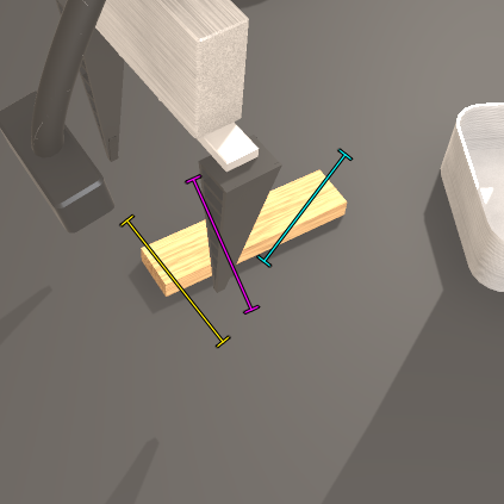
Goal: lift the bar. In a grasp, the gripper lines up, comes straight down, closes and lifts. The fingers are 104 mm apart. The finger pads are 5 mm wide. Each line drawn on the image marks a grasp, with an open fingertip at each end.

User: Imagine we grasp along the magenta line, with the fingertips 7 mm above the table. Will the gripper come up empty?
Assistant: No.
